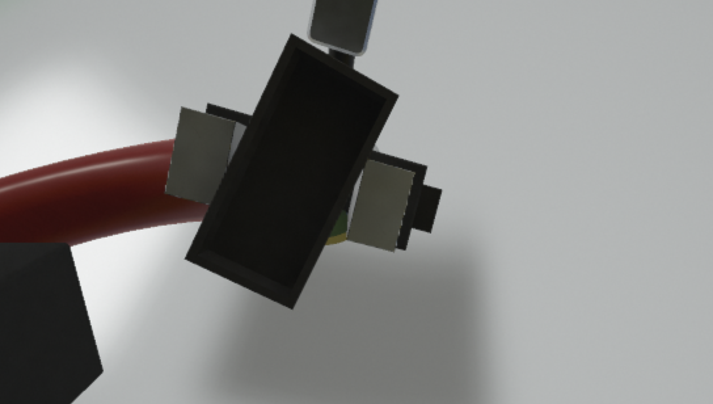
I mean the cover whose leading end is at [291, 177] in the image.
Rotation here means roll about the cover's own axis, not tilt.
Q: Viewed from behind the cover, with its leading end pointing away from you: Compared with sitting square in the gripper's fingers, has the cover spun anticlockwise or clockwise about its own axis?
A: anticlockwise

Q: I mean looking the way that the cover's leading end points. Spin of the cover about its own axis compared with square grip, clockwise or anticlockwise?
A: anticlockwise

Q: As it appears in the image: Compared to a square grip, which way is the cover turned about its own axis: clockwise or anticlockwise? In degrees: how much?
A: 13° clockwise
